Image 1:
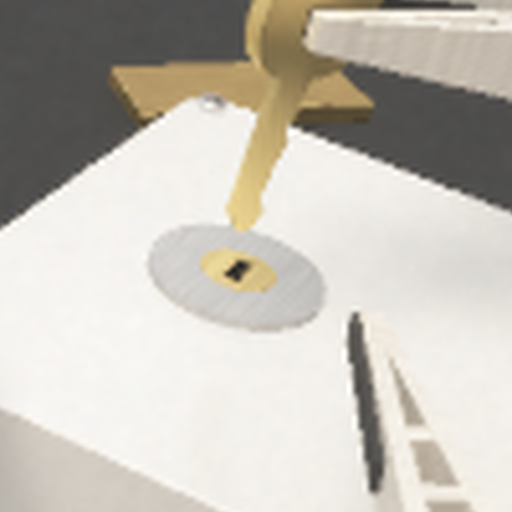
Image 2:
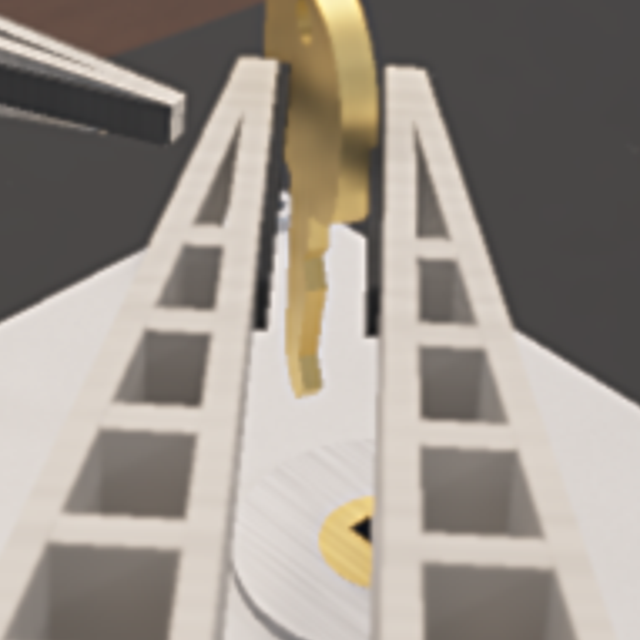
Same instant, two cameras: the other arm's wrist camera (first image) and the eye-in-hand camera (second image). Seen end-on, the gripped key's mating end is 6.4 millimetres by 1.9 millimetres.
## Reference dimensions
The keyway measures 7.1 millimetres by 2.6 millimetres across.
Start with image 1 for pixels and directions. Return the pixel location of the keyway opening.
(238, 270)
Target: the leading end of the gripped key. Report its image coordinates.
(239, 228)
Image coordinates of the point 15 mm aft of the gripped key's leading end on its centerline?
(271, 137)
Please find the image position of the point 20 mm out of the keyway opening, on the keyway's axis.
(269, 157)
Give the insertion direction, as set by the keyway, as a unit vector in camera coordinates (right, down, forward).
[-0.22, 0.83, 0.52]
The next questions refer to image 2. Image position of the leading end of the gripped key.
(302, 389)
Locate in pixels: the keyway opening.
(385, 541)
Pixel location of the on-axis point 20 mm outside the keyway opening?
(397, 374)
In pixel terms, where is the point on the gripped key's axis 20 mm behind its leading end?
(311, 223)
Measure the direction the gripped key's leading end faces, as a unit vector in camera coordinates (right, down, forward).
[-0.07, 0.81, 0.59]
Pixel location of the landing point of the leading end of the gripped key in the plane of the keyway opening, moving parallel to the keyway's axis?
(298, 492)
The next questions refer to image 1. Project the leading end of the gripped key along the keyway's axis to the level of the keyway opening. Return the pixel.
(220, 300)
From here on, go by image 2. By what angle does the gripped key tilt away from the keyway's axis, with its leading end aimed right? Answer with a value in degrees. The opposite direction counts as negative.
-0.3
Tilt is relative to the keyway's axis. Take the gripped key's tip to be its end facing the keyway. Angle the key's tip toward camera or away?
toward
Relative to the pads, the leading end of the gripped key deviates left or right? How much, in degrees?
0.3 degrees right
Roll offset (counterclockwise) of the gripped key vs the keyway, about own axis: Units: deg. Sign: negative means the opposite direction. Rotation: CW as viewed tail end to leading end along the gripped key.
-27.3
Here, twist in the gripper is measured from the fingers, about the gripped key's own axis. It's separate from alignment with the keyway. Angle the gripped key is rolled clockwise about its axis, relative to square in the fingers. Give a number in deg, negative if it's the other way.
-19.4
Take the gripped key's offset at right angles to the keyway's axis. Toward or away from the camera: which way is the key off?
Away from the camera
